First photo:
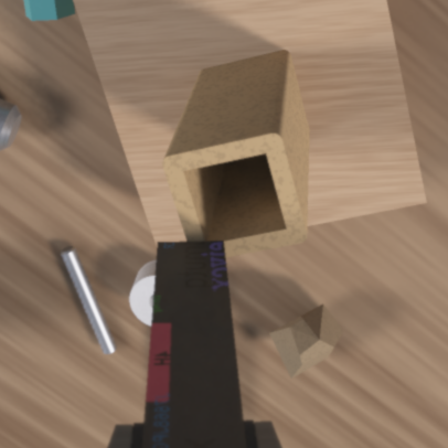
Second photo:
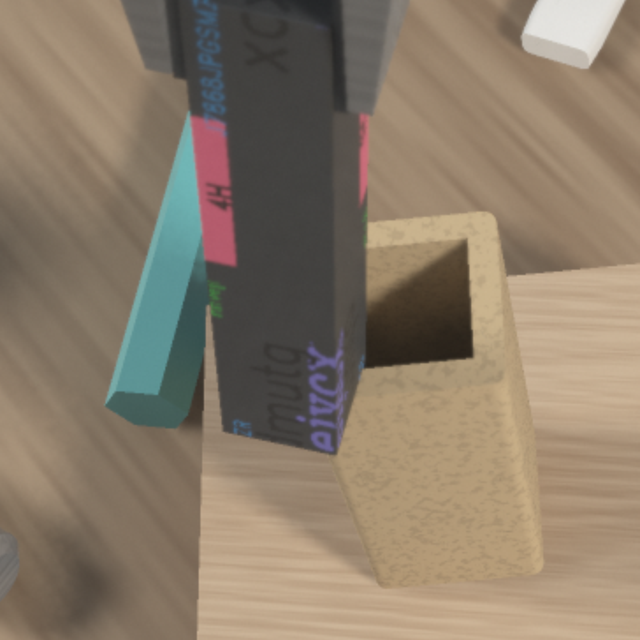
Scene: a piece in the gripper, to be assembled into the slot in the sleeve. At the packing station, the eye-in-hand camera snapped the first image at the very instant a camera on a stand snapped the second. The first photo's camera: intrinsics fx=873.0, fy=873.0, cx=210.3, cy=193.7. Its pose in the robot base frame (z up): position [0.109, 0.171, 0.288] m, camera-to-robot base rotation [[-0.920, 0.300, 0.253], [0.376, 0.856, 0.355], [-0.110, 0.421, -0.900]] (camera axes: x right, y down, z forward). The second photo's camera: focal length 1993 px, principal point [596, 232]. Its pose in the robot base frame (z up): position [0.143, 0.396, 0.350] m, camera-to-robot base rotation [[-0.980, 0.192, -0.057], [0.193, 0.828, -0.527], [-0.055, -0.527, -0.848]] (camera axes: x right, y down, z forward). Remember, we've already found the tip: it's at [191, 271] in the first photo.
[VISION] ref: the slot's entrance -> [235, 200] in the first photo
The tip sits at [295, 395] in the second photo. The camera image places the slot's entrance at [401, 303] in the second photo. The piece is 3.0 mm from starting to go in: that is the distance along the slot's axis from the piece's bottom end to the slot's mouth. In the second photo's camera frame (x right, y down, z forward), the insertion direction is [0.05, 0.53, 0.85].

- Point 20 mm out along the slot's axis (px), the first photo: [227, 240]
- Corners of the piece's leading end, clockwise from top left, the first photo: [157, 241], [224, 240], [224, 300], [159, 301]
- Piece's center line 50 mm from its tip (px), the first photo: [193, 382]
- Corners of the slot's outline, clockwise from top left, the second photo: [331, 251], [467, 238], [474, 358], [333, 372]
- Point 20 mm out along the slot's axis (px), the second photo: [381, 230]
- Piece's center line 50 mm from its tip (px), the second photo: [285, 177]
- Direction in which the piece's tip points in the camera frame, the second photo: [-0.10, 0.58, 0.81]
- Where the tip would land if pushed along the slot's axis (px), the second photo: [299, 405]
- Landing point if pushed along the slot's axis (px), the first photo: [192, 265]

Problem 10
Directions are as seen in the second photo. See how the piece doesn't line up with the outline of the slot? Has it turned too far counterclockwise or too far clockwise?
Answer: clockwise

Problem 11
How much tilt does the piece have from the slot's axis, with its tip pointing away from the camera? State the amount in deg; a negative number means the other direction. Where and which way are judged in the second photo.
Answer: -0.6

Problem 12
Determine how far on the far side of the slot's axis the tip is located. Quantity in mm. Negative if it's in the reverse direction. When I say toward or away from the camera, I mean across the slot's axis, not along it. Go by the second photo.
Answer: -10.4

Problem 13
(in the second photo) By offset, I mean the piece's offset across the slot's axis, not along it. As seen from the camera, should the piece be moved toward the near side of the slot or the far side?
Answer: far

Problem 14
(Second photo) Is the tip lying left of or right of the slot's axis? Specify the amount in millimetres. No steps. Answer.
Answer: Left, 18.2 mm
